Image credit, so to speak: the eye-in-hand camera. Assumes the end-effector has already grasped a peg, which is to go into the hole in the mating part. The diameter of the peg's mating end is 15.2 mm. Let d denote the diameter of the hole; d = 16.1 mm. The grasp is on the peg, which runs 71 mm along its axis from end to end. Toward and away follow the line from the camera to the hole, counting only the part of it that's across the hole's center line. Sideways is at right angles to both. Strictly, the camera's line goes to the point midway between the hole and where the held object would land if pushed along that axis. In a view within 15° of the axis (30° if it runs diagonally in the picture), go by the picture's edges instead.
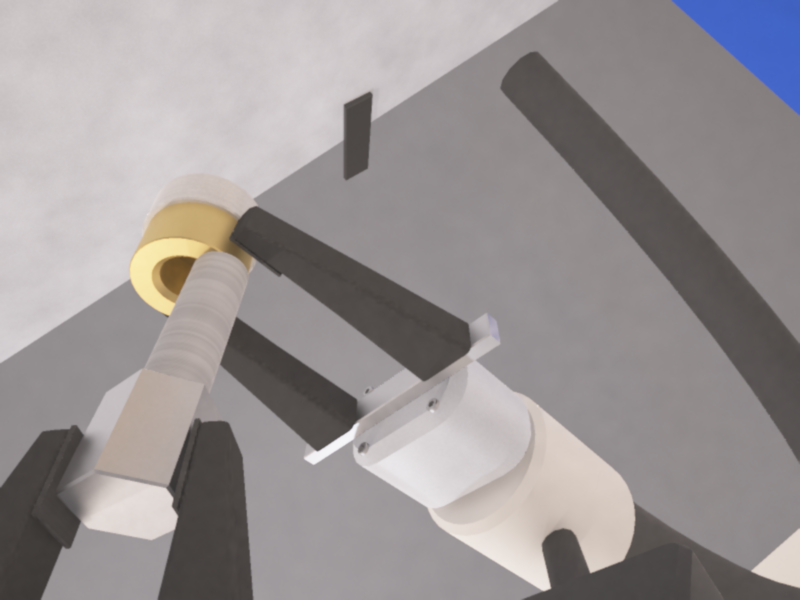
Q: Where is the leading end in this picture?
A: x=221, y=273
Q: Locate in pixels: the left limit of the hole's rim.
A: x=158, y=273
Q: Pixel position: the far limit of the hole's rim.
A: x=181, y=301
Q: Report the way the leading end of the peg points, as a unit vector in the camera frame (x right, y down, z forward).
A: [0.01, -0.65, 0.76]
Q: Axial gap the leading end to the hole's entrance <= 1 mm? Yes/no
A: yes
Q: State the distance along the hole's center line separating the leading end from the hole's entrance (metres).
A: 0.001 m
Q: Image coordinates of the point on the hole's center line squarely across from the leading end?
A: x=187, y=283
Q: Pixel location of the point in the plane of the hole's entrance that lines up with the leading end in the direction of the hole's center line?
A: x=221, y=272
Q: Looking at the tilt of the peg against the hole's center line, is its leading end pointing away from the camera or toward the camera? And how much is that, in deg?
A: 0°
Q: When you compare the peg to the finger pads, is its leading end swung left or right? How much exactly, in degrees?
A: right, 3°
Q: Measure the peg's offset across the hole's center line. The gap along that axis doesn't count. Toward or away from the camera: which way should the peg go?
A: Away from the camera
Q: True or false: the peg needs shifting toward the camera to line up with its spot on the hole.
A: False
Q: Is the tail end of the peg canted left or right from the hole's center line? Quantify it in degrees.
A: left, 4°
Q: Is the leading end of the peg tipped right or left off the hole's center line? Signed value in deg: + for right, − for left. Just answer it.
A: 4
